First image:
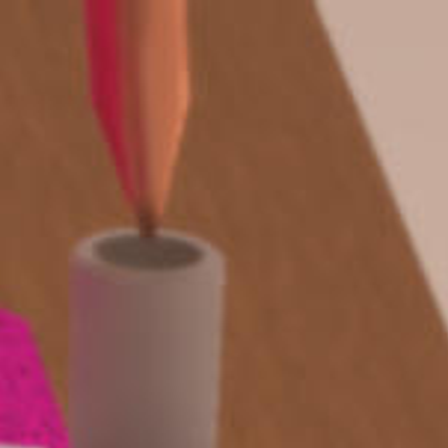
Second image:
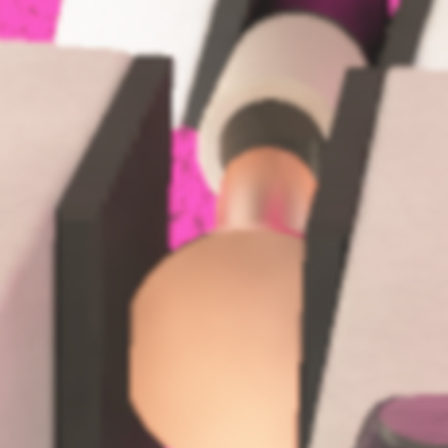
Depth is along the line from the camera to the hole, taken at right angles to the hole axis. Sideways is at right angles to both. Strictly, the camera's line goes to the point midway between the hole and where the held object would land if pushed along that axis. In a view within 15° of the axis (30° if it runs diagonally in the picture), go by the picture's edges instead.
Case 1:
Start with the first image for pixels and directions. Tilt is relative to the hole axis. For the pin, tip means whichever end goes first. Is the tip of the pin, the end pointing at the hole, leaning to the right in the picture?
Yes
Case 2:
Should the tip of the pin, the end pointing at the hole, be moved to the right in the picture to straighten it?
No
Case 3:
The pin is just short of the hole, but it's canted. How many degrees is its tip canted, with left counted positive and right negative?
-5°
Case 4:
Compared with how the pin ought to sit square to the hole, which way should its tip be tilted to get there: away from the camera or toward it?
Toward it
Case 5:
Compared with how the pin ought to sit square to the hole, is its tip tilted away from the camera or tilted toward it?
Away from the camera
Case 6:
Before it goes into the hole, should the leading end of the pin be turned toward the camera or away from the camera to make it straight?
toward
